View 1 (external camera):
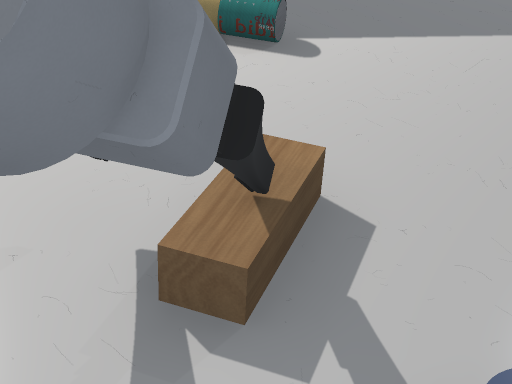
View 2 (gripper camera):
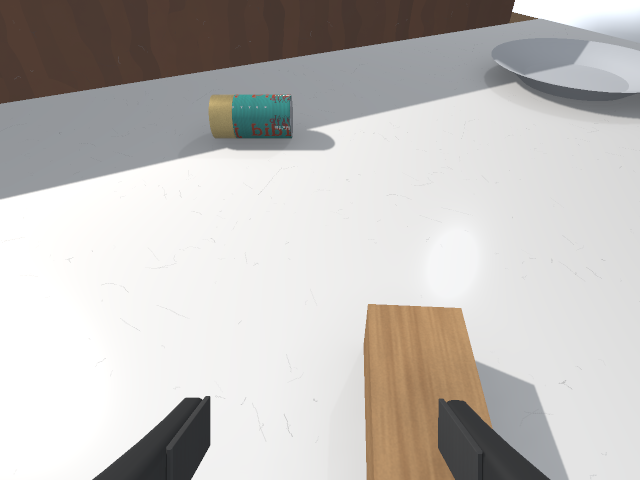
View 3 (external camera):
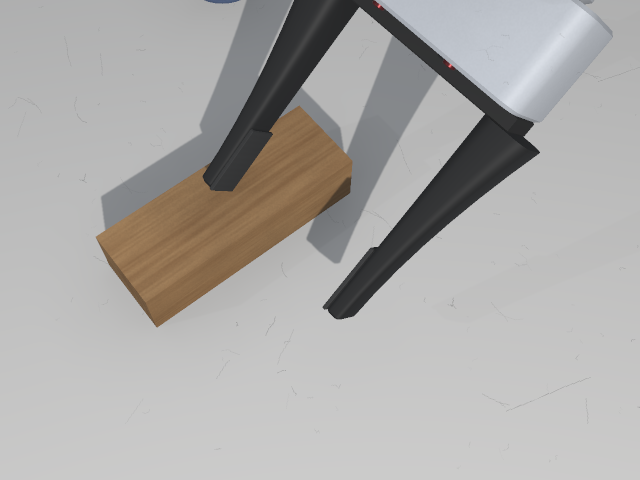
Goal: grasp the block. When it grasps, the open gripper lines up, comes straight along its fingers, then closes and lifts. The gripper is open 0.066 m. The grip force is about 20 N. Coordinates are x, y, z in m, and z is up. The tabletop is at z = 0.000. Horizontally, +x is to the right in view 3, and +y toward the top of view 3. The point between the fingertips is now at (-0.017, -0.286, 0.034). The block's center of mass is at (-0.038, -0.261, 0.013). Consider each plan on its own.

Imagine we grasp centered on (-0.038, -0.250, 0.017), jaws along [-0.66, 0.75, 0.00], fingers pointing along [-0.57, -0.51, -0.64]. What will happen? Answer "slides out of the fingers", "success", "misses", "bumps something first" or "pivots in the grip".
success

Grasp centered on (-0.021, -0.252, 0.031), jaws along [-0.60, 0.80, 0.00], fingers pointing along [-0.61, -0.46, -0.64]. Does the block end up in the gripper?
Yes

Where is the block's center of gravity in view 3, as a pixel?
(229, 213)

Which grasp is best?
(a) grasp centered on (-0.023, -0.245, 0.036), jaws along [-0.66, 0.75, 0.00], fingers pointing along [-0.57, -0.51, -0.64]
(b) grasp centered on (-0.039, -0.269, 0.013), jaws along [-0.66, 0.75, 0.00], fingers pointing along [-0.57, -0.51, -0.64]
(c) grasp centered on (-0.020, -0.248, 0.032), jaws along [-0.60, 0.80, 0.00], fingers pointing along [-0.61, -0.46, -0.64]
(b)

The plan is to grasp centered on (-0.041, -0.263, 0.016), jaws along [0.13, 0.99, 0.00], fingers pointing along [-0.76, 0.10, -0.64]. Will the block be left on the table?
Yes.

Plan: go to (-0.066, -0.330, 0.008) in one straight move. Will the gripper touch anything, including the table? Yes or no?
Yes

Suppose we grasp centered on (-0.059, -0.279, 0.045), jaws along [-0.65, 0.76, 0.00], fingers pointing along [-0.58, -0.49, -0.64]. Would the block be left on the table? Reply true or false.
true

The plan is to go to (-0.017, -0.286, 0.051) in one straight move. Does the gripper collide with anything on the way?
No

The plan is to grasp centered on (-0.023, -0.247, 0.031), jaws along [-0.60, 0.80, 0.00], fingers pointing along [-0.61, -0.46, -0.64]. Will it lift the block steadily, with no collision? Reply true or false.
true

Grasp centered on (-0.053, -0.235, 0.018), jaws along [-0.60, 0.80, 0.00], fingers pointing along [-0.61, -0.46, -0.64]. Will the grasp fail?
Yes.

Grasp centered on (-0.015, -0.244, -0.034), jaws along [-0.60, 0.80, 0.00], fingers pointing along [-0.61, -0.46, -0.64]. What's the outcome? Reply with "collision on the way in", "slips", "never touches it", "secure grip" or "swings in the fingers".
collision on the way in
